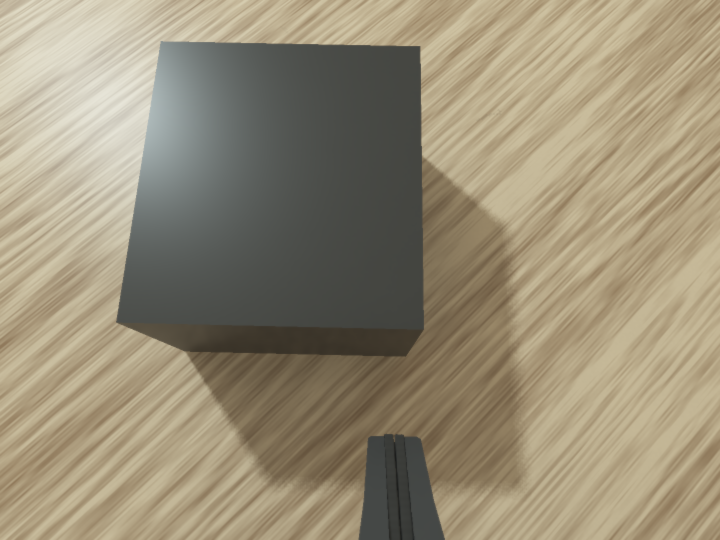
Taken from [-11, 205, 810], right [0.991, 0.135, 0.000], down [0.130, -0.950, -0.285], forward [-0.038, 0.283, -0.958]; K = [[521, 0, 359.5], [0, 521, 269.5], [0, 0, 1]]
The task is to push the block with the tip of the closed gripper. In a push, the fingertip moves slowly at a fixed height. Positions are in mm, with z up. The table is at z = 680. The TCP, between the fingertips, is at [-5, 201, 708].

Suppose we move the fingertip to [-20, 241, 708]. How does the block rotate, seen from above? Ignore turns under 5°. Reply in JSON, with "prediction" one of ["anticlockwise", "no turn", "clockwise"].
{"prediction": "anticlockwise"}

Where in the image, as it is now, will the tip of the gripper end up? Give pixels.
[339, 236]
